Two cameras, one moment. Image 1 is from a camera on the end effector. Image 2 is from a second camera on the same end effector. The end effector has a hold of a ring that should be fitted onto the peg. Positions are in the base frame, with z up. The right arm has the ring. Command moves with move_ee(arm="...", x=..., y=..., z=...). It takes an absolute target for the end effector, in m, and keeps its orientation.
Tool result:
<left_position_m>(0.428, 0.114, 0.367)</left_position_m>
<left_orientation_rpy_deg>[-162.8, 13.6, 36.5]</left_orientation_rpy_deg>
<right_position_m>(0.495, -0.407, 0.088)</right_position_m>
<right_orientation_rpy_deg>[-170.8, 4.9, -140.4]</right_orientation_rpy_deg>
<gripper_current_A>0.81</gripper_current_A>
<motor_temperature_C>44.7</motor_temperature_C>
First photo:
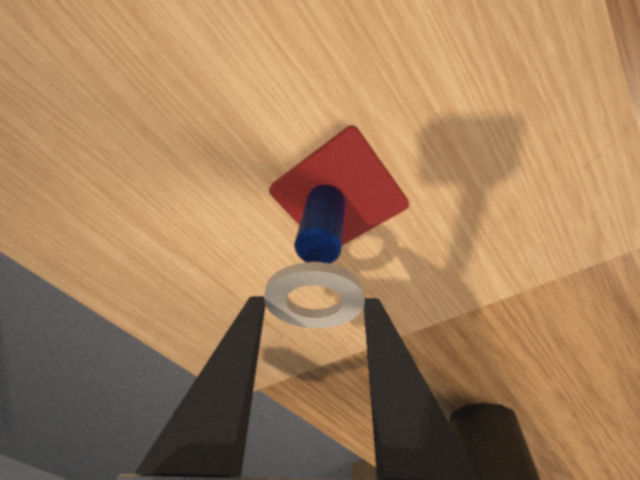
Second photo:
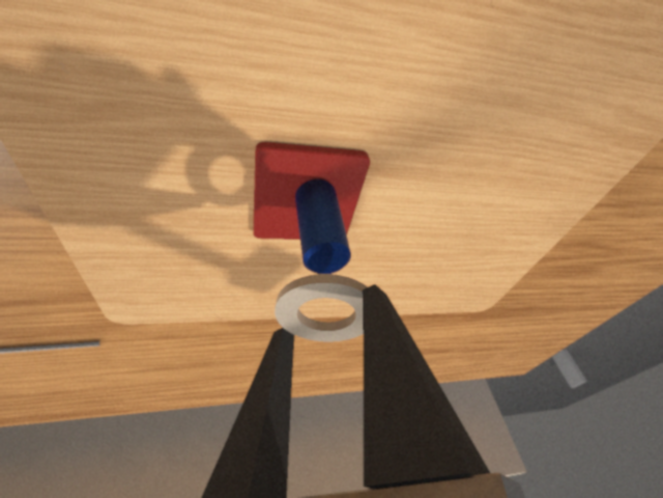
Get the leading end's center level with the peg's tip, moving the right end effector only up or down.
move_ee(arm="right", x=0.495, y=-0.407, z=0.062)
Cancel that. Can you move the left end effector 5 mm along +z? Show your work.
Now at (0.428, 0.114, 0.367)
Move by (0.000, 0.000, 0.005)
x: 0.428 + 0.000 = 0.428
y: 0.114 + 0.000 = 0.114
z: 0.367 + 0.005 = 0.372
Answer: move_ee(arm="left", x=0.428, y=0.114, z=0.372)
